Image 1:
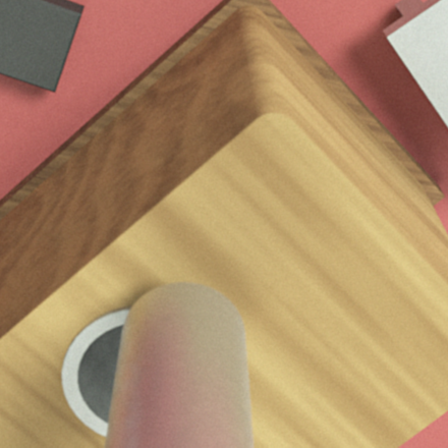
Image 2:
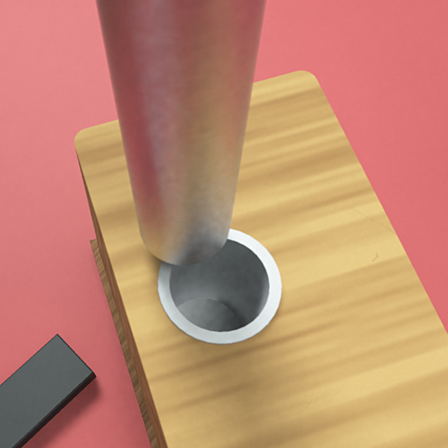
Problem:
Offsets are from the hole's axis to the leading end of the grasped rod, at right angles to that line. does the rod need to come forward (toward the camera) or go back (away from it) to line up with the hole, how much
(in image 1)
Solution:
back, 13 mm
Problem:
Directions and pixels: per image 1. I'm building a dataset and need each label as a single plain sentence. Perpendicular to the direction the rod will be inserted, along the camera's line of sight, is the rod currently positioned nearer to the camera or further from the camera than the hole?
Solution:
It is positioned nearer to the camera.
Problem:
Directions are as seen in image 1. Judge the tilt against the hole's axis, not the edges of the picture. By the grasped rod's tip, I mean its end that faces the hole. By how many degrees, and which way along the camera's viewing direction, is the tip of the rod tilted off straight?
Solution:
3° away from the camera
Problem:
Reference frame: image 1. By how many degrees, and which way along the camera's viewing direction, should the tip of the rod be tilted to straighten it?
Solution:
3° toward the camera
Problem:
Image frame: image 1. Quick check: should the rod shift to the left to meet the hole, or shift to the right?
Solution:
It should shift to the left.
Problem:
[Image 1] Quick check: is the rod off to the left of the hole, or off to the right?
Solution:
It's off to the right.
